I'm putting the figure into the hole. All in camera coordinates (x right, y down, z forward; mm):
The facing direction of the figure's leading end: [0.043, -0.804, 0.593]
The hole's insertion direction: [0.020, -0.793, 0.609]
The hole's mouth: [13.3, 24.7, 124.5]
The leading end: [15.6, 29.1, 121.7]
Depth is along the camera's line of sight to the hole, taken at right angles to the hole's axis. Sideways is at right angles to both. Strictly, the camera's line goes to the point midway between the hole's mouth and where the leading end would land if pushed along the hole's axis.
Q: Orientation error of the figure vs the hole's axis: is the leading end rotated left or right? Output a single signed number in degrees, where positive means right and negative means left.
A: +1
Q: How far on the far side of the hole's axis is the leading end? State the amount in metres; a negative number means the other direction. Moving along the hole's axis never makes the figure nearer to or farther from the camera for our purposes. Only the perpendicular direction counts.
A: +0.001
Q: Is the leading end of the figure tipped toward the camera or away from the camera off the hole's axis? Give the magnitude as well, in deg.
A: 1 deg toward
